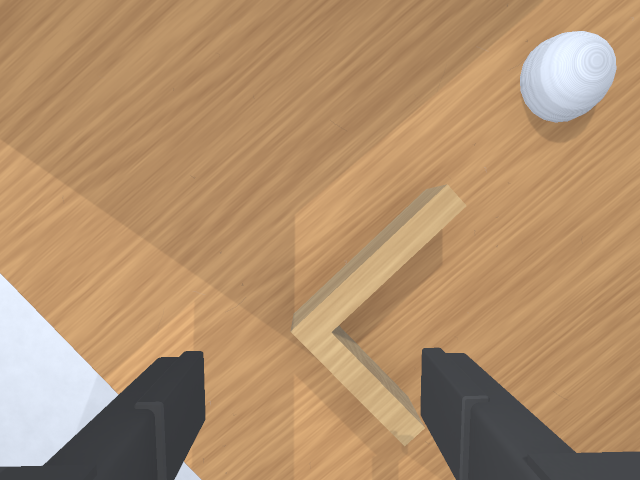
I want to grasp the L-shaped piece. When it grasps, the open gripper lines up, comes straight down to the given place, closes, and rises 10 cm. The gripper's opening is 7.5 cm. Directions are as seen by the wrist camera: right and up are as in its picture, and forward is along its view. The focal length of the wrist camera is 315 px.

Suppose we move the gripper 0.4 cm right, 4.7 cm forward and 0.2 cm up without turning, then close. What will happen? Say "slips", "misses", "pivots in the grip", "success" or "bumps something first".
misses

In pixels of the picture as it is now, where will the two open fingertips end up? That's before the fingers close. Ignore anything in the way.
(247, 338) and (397, 336)

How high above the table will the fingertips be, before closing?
3.7 cm

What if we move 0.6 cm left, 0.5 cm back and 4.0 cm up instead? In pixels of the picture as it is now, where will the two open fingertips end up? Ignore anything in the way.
(181, 270) and (407, 269)

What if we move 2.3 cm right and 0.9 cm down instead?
(270, 412) and (485, 408)

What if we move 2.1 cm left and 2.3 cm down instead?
(145, 452) and (362, 447)

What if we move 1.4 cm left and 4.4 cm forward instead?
(208, 344) and (363, 341)
